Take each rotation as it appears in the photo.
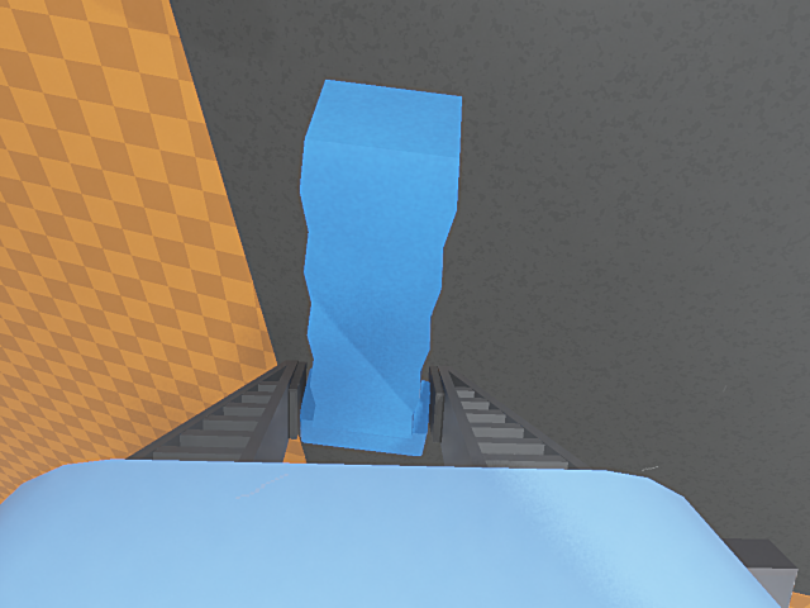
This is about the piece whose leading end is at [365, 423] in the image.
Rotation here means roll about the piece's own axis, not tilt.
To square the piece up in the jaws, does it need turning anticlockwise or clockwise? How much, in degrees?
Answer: 5 degrees anticlockwise

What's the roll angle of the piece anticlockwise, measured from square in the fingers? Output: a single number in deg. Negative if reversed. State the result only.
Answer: -5
